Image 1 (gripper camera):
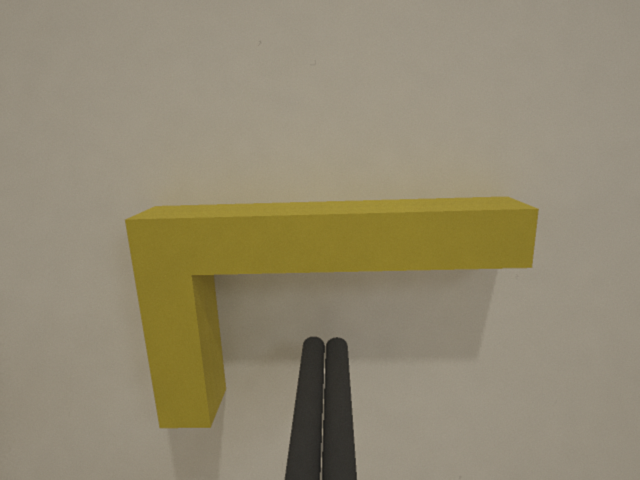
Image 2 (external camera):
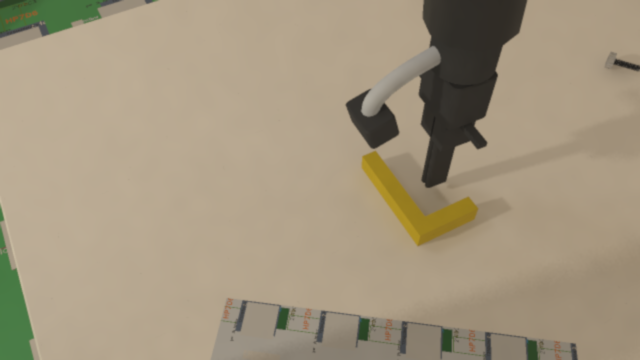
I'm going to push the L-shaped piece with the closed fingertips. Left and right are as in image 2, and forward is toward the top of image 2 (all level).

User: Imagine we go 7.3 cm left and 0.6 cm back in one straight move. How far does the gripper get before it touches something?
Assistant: About 2.5 cm
